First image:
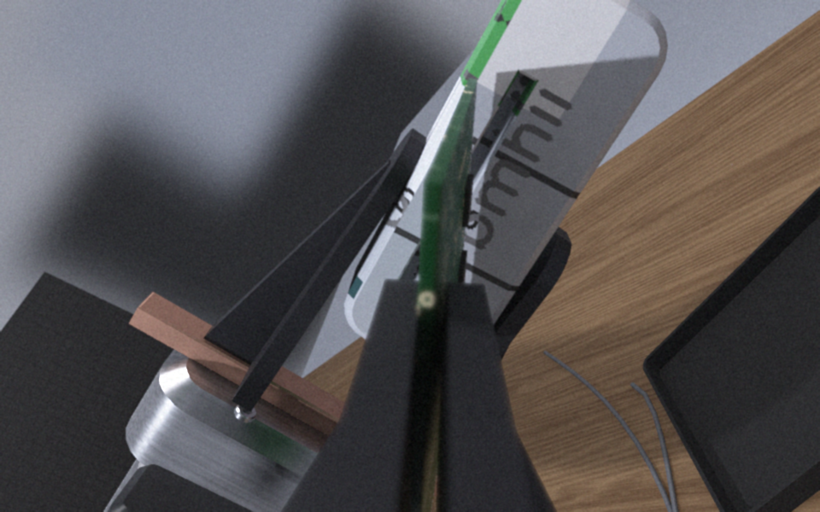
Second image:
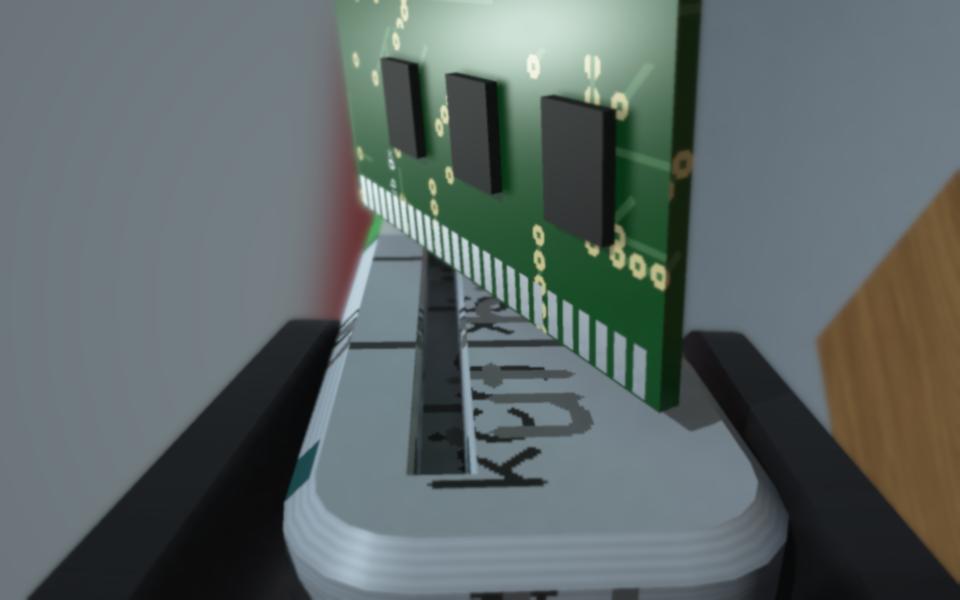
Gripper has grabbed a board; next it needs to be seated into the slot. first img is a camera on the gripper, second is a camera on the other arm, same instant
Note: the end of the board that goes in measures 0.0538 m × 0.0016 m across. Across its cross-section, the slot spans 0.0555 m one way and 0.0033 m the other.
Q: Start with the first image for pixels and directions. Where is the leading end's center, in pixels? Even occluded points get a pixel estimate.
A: [461, 222]
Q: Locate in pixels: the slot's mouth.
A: [452, 205]
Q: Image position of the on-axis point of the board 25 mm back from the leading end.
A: [451, 276]
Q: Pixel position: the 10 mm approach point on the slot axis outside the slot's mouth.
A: [452, 222]
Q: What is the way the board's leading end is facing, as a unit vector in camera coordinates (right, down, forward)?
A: [0.14, -0.39, 0.91]
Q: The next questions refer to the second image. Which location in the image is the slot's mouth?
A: [441, 301]
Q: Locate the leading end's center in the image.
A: [471, 275]
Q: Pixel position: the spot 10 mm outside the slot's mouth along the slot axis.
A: [440, 197]
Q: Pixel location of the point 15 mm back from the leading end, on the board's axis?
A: [459, 109]
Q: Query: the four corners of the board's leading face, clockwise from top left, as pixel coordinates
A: [363, 206], [376, 204], [671, 402], [651, 410]
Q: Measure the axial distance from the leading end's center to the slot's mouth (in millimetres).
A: 3
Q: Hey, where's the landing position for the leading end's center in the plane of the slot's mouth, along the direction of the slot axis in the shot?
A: [471, 306]
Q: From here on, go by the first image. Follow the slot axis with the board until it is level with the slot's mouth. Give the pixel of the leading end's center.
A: [461, 217]
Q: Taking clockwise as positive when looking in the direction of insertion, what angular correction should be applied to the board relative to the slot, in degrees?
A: 25°
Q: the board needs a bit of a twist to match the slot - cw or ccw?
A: cw
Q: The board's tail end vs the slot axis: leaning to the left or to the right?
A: Left
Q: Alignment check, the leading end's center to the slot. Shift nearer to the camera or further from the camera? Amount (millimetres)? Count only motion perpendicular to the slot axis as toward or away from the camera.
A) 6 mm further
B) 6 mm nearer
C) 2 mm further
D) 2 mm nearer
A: D
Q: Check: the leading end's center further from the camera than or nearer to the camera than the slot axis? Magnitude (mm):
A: 2 mm further
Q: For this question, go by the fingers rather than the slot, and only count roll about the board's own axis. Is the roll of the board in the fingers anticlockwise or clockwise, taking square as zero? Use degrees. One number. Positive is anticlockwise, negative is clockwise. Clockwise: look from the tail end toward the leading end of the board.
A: -1
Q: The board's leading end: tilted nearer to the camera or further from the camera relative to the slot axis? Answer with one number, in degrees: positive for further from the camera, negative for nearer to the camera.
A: -1
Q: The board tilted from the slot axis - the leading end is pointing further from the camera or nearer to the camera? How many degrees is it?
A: 1 degree nearer
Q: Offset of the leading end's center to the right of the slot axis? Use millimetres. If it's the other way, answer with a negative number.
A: 2
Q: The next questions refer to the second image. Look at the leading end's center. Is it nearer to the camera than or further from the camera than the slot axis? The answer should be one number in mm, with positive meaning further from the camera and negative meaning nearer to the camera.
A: -1
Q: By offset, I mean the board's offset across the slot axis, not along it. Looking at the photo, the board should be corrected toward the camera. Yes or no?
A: No
